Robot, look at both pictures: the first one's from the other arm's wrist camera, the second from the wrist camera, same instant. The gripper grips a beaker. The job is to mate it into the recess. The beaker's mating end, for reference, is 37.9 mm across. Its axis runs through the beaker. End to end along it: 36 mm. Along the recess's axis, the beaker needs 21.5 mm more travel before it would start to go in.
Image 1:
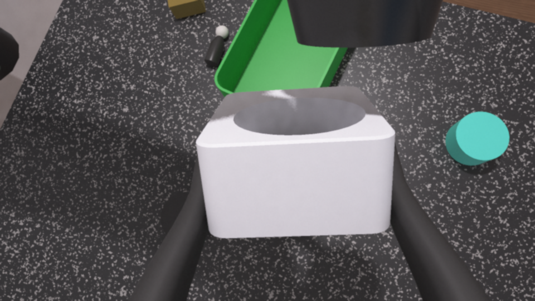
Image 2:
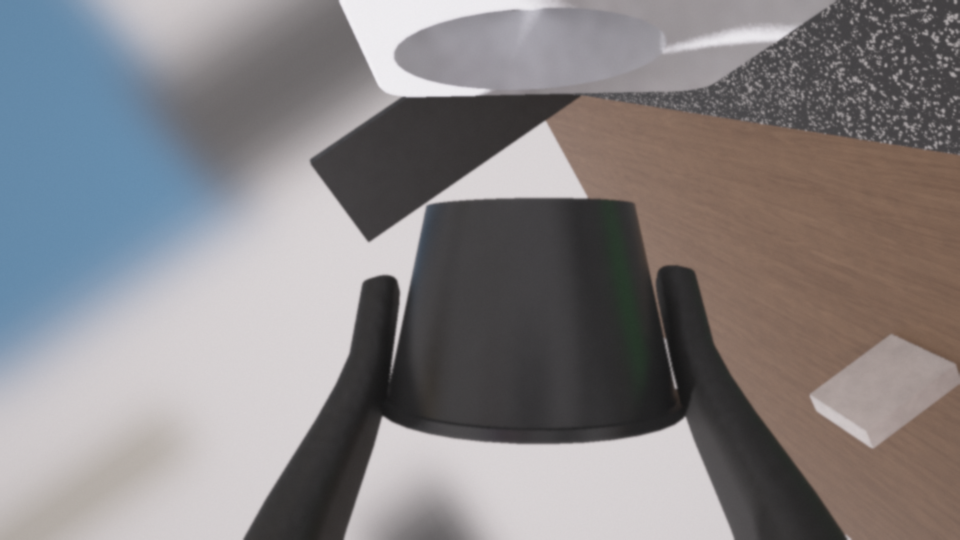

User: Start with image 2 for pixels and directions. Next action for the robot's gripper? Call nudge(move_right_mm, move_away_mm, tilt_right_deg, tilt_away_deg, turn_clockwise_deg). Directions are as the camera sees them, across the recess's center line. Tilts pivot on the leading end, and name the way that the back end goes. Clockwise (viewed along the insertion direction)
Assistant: nudge(0.4, -19.6, 1, 0, 0)
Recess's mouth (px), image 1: (298, 113)
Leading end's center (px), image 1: (361, 38)
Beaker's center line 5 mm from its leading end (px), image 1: (362, 20)
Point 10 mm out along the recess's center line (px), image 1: (297, 82)
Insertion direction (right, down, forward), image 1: [0.07, 0.93, 0.36]
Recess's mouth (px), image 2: (527, 56)
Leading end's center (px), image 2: (529, 206)
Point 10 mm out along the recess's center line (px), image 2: (529, 122)
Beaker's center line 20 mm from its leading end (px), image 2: (529, 314)
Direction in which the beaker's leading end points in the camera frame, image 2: [0.00, -1.00, -0.02]
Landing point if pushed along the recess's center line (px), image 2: (526, 88)
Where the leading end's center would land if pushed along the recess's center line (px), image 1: (360, 108)

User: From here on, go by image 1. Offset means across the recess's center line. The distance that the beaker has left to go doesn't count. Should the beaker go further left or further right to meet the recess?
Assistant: left

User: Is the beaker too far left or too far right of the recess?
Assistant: right
